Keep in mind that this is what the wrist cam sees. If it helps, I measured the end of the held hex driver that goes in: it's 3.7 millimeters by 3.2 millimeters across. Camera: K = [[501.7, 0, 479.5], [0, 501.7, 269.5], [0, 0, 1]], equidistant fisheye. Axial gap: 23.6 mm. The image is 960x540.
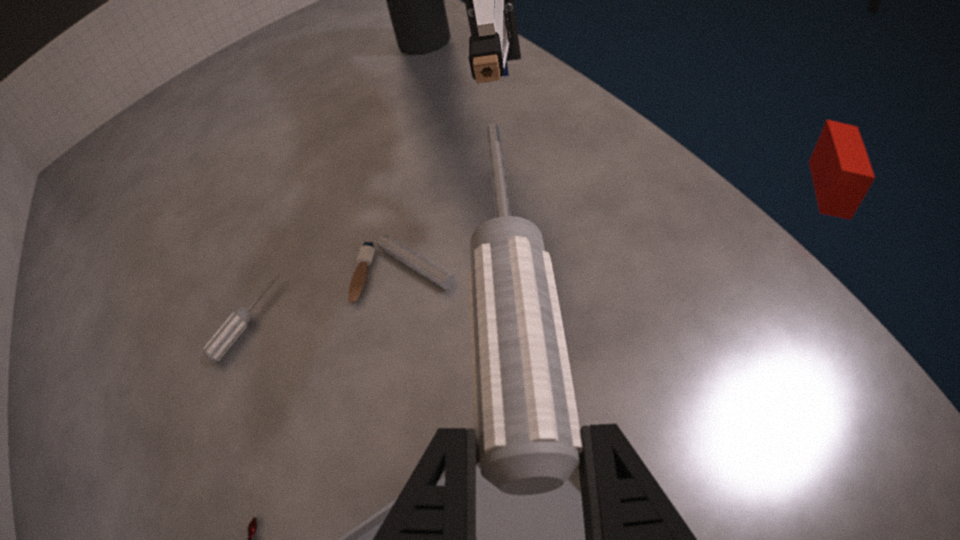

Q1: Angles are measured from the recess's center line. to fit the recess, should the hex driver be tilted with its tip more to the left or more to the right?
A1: right
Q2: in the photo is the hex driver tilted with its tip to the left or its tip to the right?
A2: left
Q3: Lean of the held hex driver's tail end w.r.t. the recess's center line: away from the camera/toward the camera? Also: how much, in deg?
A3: 0°
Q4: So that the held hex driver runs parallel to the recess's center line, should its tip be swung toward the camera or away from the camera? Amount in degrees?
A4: 0°
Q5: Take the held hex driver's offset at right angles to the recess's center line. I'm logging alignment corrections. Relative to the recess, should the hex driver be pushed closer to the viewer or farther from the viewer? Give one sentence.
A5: It should be pushed closer to the viewer.
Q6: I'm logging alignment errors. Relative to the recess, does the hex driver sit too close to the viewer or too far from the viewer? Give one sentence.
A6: It sits too far from the viewer.
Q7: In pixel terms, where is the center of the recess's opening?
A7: (486, 72)
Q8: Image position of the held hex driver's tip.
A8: (492, 127)
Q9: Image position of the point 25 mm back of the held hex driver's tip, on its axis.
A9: (498, 178)
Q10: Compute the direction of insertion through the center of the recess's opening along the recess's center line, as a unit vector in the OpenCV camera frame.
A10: [-0.01, -0.74, 0.67]
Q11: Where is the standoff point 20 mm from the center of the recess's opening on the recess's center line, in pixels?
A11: (488, 101)
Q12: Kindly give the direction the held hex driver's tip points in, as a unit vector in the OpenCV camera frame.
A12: [-0.04, -0.75, 0.66]
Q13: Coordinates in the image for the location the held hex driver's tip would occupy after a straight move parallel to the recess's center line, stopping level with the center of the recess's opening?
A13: (490, 91)
